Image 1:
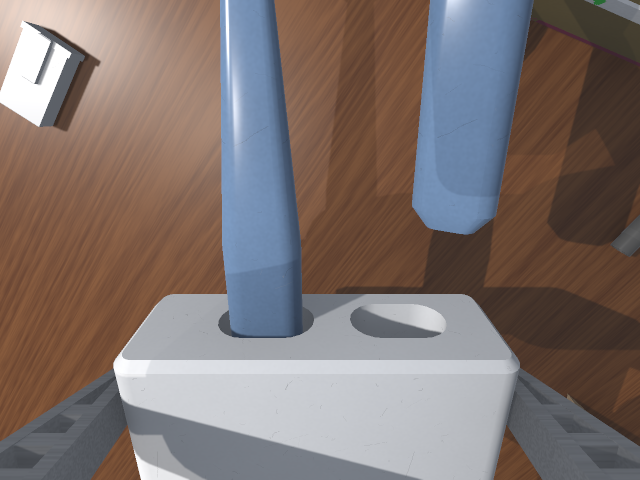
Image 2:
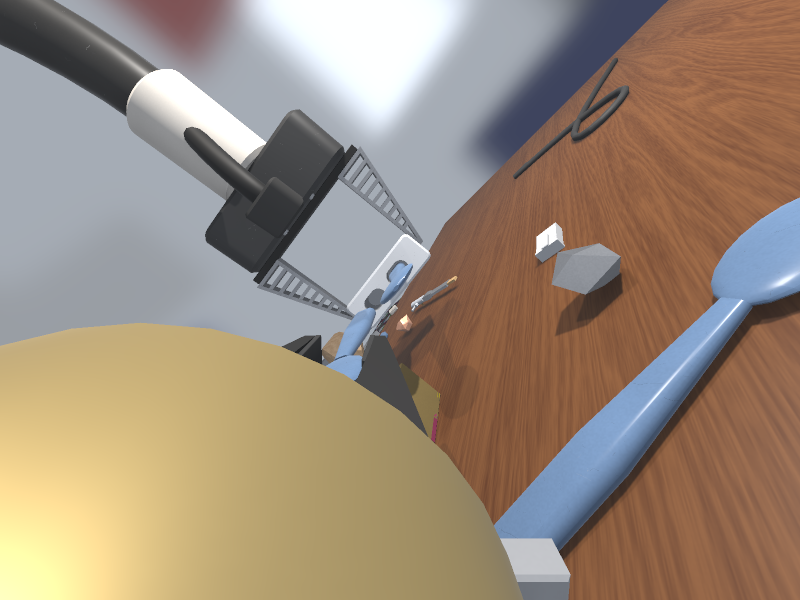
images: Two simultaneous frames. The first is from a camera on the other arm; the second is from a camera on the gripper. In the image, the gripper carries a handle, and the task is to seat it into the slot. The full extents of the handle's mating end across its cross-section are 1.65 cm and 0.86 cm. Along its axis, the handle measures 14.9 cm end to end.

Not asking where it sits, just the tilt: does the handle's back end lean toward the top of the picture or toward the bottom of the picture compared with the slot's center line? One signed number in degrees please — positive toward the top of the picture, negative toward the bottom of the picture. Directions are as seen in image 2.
0.1

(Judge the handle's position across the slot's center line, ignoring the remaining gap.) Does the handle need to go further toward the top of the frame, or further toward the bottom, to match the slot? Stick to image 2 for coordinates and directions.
Further toward the top

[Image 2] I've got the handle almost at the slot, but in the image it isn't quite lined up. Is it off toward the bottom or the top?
bottom

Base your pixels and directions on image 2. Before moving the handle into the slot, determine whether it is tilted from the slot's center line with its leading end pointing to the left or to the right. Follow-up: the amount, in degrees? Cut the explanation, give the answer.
0.1 degrees left

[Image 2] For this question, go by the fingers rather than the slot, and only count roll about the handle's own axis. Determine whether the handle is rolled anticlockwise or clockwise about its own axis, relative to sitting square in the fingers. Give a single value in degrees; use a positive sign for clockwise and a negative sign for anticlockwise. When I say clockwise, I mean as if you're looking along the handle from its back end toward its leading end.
-22.2

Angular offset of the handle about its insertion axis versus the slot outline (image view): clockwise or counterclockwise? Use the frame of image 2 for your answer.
clockwise

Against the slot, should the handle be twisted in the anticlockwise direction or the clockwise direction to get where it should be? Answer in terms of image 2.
anticlockwise
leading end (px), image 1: [449, 227]
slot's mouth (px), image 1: [397, 319]
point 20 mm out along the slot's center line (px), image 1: [404, 238]
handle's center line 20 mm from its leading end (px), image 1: [463, 128]
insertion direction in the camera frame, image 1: [0.00, 0.93, 0.37]
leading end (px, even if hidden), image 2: [366, 314]
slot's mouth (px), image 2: [375, 300]
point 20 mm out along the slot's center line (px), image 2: [373, 304]
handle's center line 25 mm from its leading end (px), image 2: [362, 321]
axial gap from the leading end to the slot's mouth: 22.2 mm
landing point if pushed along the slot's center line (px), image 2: [368, 309]
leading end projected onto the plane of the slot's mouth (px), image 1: [437, 319]

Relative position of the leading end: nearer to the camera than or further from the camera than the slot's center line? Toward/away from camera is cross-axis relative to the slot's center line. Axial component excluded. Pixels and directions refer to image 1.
further
